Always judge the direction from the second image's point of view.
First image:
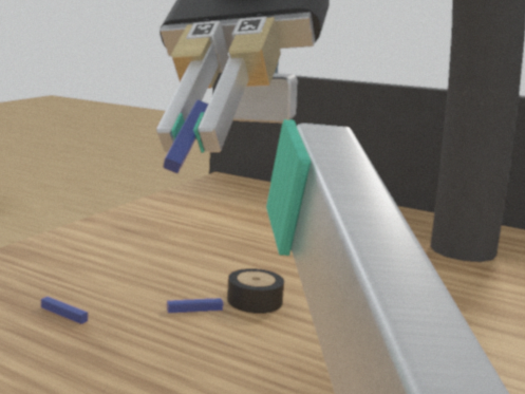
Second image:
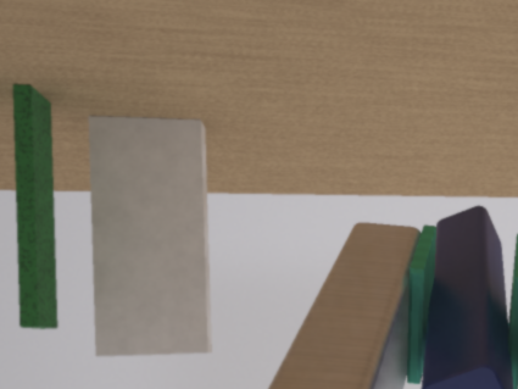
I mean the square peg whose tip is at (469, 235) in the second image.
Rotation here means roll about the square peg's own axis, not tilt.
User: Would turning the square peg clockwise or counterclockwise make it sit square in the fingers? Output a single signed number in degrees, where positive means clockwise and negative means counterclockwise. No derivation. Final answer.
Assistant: +26
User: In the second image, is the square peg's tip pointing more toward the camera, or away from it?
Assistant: away
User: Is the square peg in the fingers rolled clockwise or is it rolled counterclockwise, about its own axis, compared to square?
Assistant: counterclockwise
